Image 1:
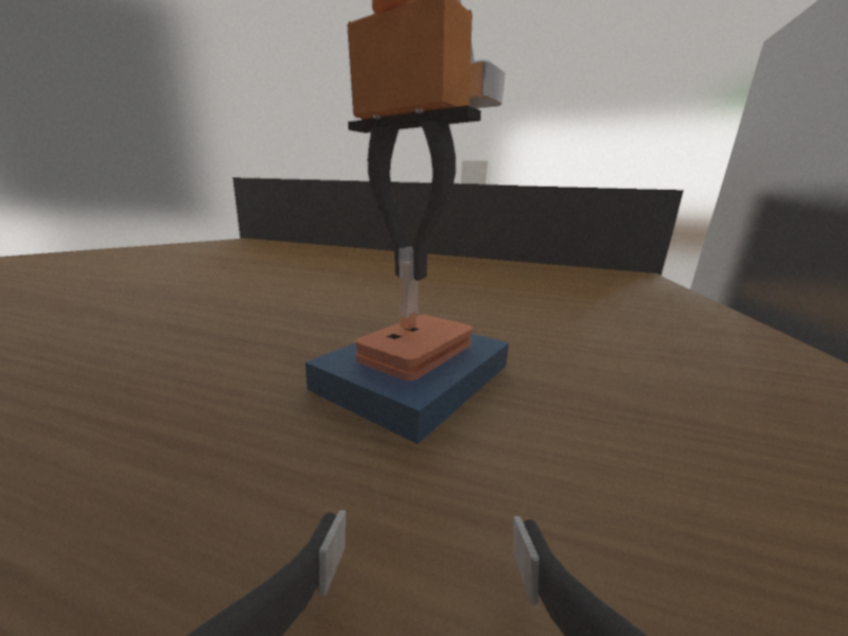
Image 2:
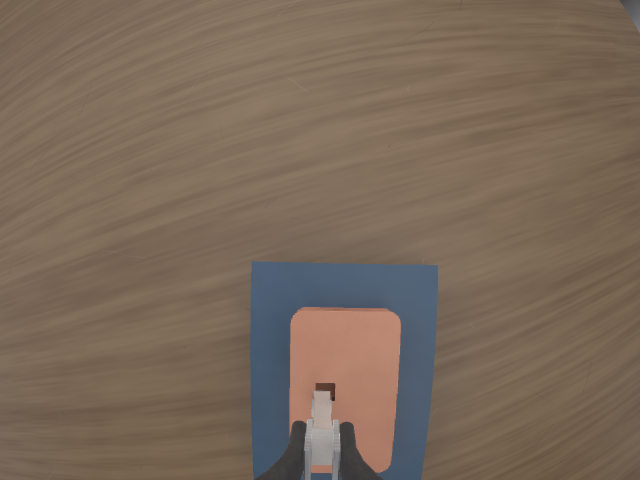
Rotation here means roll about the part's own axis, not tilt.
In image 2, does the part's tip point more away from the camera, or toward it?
Away
